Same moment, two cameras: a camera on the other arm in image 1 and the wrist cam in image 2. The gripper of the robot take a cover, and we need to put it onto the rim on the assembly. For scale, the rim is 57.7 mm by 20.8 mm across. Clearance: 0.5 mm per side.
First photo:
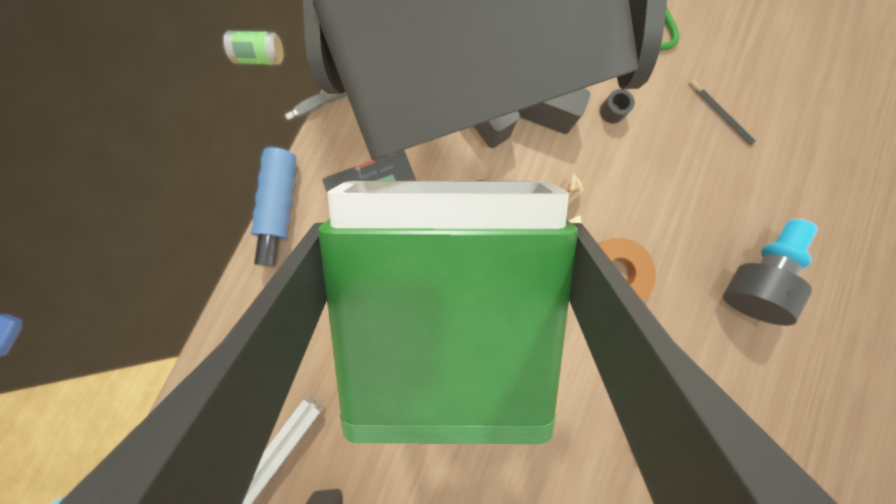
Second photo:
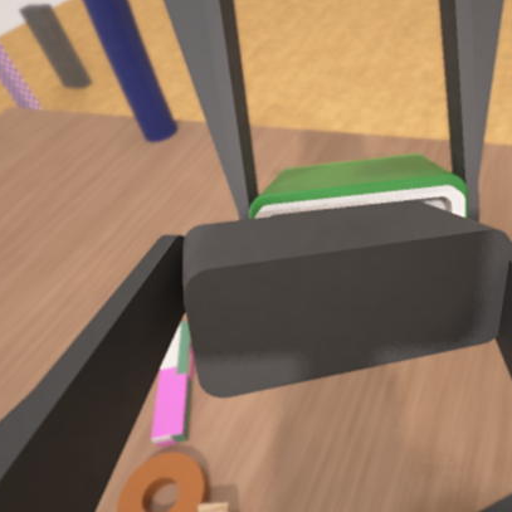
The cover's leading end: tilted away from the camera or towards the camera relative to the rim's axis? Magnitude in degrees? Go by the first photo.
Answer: 0 degrees
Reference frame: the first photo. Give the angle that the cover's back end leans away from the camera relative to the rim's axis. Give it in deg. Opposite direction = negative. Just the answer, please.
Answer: 0
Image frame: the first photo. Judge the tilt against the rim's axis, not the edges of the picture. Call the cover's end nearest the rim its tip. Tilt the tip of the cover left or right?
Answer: Left
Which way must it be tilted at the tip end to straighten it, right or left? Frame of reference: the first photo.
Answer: left
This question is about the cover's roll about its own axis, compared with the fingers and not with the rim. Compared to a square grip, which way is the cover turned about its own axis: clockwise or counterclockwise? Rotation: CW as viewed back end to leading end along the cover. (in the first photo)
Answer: counterclockwise
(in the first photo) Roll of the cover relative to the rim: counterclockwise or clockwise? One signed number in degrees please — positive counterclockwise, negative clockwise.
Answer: -3
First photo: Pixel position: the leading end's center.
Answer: (495, 118)
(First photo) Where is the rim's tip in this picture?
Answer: (448, 187)
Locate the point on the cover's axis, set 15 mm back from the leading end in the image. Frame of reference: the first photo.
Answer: (477, 52)
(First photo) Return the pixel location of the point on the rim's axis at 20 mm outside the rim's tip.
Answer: (448, 103)
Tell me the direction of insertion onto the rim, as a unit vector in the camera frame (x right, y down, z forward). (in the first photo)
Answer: [0.00, 0.94, 0.33]
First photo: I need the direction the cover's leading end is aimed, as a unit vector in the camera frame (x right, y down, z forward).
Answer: [0.31, 0.90, 0.29]
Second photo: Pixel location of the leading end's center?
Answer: (316, 259)
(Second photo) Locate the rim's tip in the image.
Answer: (360, 237)
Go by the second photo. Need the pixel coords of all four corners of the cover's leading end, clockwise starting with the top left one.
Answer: (179, 226), (429, 197), (427, 286), (196, 325)
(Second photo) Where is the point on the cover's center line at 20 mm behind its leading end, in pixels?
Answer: (341, 286)
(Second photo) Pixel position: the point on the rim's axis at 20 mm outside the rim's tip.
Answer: (363, 260)
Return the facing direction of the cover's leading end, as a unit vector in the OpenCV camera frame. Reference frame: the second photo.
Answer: [-0.29, -0.33, 0.90]
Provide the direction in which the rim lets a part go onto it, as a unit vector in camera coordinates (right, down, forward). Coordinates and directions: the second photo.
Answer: [0.02, -0.36, 0.93]
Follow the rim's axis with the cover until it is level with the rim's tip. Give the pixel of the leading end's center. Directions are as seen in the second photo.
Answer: (319, 241)
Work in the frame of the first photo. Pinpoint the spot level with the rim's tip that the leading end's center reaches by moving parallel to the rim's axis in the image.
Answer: (492, 187)
